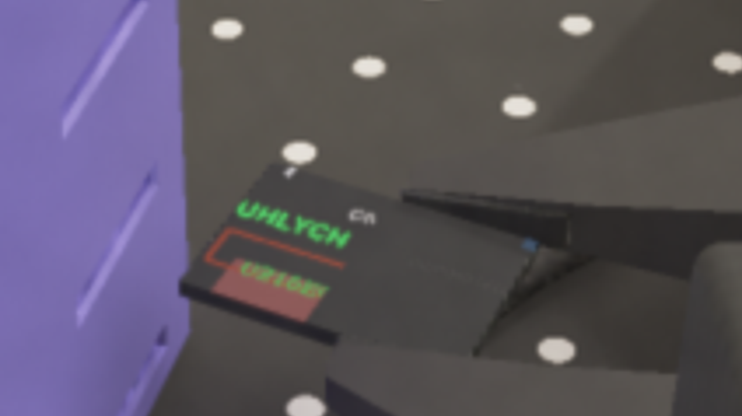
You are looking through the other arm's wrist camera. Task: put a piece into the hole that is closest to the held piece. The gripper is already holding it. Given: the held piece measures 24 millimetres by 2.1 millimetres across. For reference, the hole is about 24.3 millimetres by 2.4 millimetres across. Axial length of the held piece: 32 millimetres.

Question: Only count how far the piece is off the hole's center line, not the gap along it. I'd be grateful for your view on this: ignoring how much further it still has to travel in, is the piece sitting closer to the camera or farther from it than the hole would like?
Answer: farther
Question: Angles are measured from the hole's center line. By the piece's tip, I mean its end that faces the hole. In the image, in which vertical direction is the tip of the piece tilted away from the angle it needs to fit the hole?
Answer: Up
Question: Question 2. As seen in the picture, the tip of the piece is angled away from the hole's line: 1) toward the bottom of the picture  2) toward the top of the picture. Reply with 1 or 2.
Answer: 2
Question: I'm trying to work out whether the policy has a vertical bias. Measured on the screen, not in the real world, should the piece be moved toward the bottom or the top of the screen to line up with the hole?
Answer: Bottom
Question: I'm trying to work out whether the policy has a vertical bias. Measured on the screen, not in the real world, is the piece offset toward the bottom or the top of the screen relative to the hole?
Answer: Top
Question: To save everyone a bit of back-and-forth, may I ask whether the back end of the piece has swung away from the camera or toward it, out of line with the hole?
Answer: Toward
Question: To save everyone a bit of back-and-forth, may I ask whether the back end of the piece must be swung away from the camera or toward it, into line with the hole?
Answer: Away
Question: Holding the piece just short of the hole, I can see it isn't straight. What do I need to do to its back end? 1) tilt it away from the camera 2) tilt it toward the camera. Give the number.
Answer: 1
